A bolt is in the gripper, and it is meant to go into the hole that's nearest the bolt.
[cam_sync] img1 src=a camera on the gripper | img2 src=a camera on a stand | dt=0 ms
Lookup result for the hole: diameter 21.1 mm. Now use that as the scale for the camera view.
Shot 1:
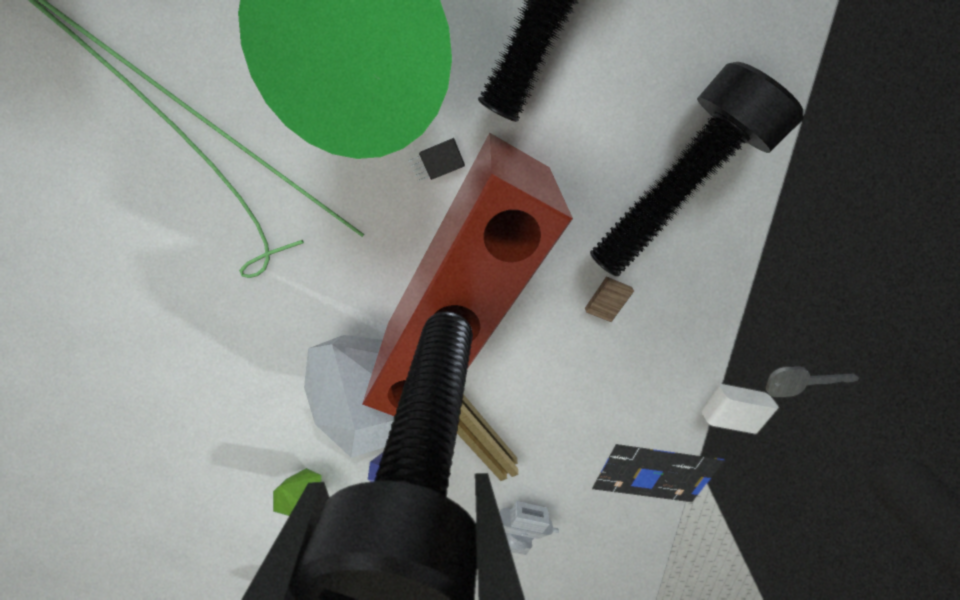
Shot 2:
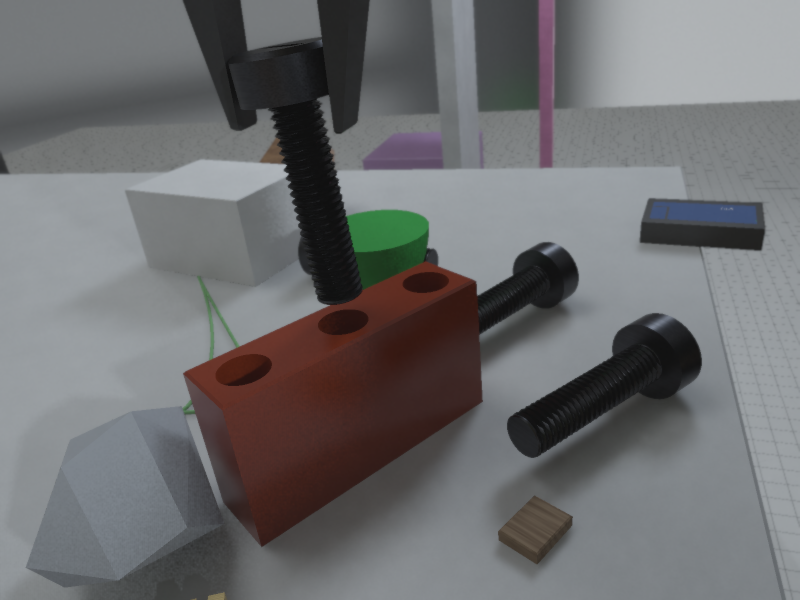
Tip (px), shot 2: [340, 294]
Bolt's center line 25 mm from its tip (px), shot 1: [437, 374]
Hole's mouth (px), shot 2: [343, 321]
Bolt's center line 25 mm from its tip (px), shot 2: [326, 238]
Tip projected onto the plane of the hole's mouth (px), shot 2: [343, 315]
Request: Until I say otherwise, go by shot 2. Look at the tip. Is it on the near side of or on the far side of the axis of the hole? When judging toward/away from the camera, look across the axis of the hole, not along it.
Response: Far side
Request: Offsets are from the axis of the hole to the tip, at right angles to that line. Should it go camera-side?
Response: Yes.
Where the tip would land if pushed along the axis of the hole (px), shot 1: [449, 316]
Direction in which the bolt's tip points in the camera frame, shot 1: [0.08, -0.53, 0.84]
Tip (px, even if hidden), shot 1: [448, 331]
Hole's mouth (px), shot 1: [455, 326]
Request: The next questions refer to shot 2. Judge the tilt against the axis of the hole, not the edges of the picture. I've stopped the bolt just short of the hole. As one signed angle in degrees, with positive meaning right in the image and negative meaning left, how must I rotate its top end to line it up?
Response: 4°
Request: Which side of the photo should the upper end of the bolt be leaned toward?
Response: The right.
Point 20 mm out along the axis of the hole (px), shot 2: [336, 278]
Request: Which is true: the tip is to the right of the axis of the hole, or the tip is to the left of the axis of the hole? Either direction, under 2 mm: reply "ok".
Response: ok
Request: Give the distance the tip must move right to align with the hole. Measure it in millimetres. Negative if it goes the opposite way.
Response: -0.6
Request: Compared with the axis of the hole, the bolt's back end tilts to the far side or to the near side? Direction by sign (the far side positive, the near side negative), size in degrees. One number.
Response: 2
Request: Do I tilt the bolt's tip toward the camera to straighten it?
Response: No.
